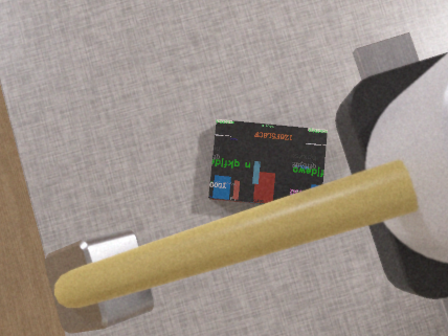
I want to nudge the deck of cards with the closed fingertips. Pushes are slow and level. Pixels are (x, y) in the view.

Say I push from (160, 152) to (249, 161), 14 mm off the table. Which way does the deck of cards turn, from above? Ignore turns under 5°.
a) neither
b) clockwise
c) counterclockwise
a
